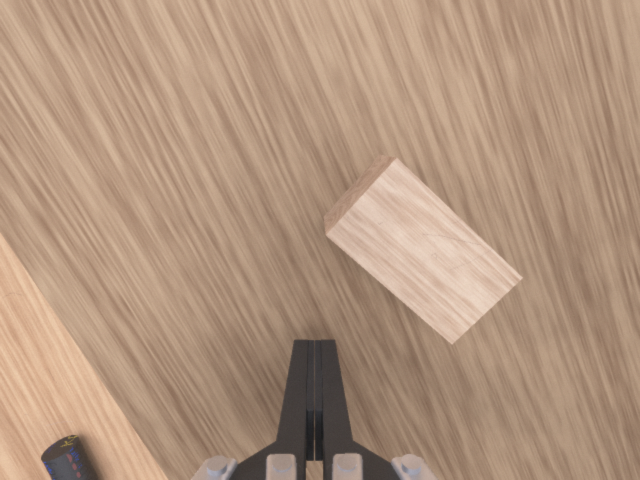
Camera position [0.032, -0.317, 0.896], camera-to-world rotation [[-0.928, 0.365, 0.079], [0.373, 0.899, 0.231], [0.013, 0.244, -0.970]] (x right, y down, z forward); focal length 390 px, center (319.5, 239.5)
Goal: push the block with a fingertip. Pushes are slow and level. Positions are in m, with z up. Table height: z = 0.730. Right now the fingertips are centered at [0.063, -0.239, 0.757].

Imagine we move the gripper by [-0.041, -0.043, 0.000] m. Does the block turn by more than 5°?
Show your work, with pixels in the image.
The push goes from [314, 360] to [372, 223].
In the image, it goes mostly up.
The center of mass is at [413, 244]. Projected to the push's height, it's at [420, 251].
The push's line passes left of the center of mass.
Pushing up, left of the center of mass, turns it clockwise.
Answer: Yes.
